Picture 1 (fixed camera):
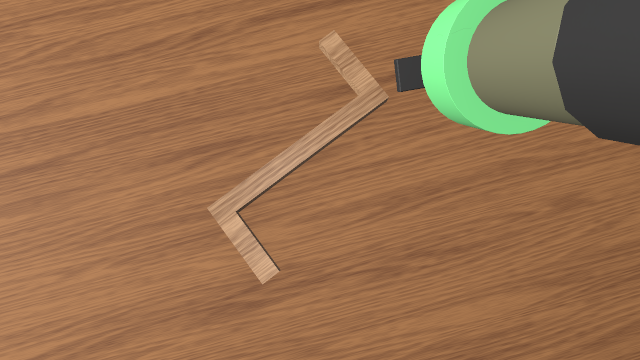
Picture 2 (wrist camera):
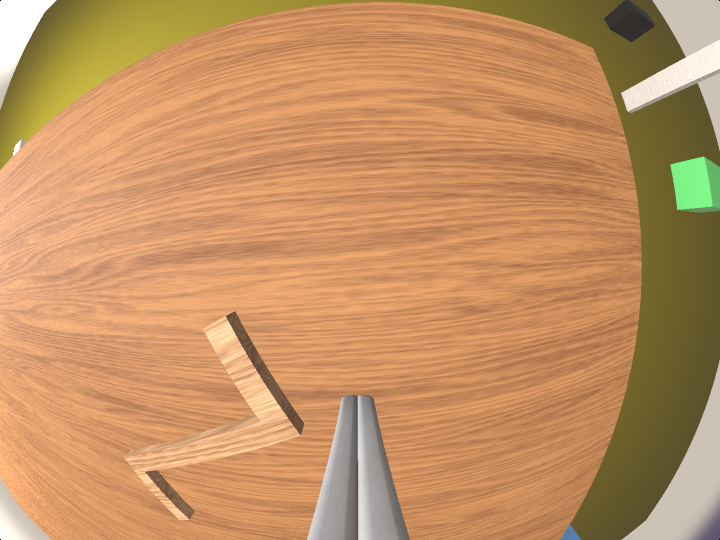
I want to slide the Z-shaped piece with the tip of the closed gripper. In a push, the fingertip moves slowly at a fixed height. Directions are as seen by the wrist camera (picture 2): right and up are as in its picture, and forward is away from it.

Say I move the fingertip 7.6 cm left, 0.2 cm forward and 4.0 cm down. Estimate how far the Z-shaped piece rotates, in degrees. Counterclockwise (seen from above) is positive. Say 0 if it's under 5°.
0
